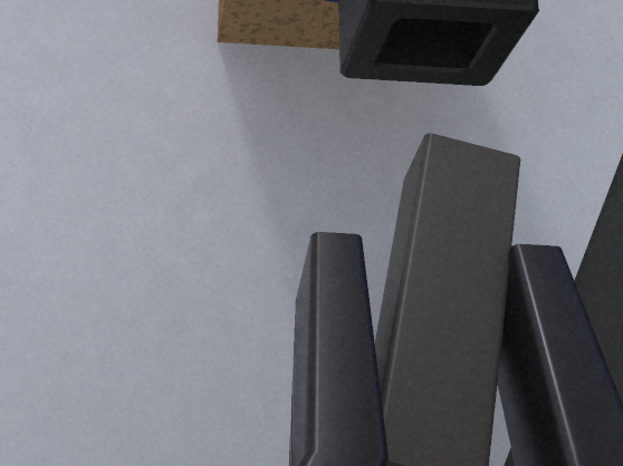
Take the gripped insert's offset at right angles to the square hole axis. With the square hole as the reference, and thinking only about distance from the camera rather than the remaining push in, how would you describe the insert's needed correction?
Closer to the camera

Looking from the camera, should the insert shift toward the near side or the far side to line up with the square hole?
Near side

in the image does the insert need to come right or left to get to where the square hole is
left

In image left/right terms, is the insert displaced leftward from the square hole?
No

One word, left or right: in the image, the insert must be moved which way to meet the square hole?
left

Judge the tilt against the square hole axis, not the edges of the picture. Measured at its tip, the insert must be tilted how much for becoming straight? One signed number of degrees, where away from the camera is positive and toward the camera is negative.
-14°

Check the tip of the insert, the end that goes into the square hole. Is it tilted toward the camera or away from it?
Away from it

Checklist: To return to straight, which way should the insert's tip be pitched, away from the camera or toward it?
The tip should be pitched 14° toward the camera.

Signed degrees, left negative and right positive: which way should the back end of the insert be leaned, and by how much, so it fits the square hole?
+10°

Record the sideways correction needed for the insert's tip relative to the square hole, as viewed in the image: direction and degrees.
Left, 10°
